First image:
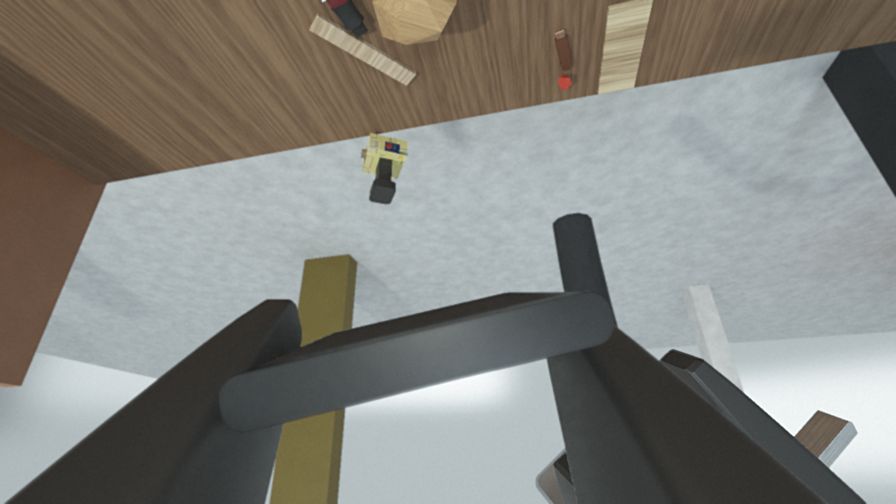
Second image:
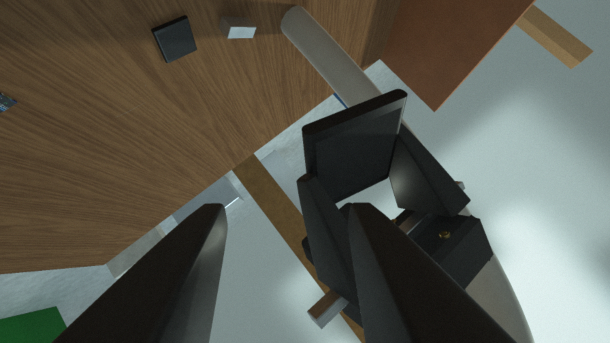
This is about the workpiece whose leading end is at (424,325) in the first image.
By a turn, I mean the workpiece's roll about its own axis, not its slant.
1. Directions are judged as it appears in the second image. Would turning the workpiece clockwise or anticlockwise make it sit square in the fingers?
Anticlockwise
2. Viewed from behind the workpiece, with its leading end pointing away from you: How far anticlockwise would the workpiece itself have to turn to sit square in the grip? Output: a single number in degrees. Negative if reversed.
-13
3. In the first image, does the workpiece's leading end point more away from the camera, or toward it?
Away
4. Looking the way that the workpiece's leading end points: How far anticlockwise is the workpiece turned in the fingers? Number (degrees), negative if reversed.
13
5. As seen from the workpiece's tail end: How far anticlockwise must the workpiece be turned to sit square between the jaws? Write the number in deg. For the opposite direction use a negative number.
-13
